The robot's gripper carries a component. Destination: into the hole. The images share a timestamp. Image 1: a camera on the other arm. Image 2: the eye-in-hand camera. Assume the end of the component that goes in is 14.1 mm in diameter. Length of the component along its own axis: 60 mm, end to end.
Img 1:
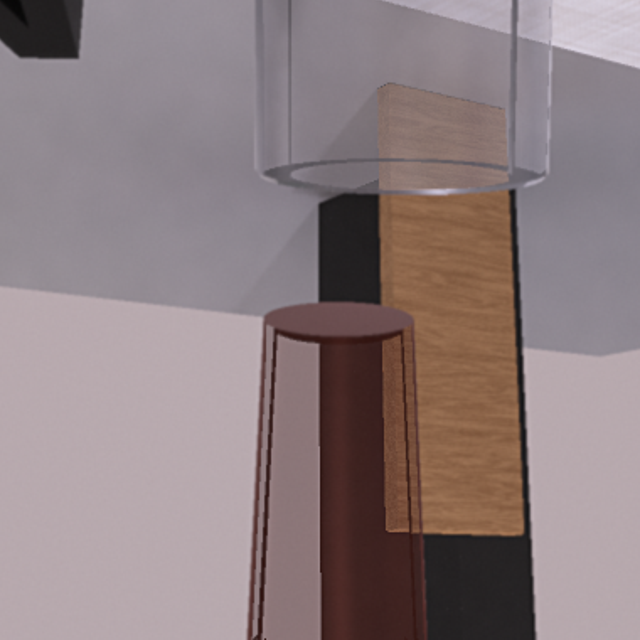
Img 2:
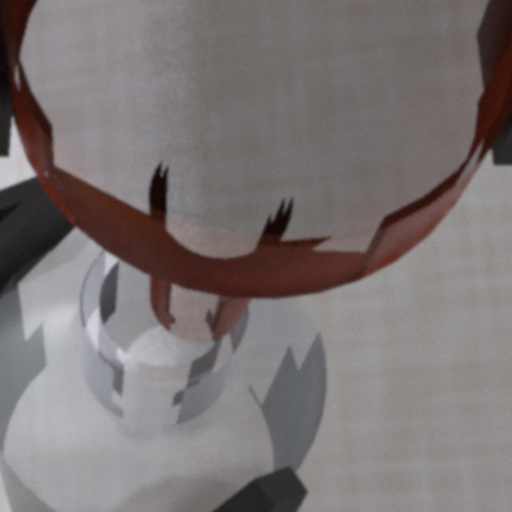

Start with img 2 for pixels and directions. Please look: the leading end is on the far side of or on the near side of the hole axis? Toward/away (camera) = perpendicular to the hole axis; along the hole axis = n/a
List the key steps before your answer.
Img 2: leading end at [198, 296], hole at [164, 303]
Img 1: leading end at [338, 318], hole at [400, 174]
Let g be the gap along the axis, d the offset away from img 2's camera, and s the offset to the right in img 2
s ≈ 3.8 mm
In img 2 it looks 1.4 mm out along the axis: 0.36 g + 0.93 d - 0.03 s = 1.4
In img 1 it looks 10.8 mm out along the axis: 0.99 g - 0.1 d - 0.08 s = 10.8
Solving: g = 11.0 mm, d = -2.6 mm
Answer: near side
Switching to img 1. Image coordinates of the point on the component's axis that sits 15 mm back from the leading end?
[337, 510]
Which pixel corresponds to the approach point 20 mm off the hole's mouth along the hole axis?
[397, 439]
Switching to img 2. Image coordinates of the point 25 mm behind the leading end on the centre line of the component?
[219, 205]
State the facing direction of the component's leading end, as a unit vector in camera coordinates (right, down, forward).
[-0.04, 0.37, 0.93]
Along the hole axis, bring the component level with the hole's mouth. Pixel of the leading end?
[190, 328]
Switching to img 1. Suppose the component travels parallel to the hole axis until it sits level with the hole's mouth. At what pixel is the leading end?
[339, 173]
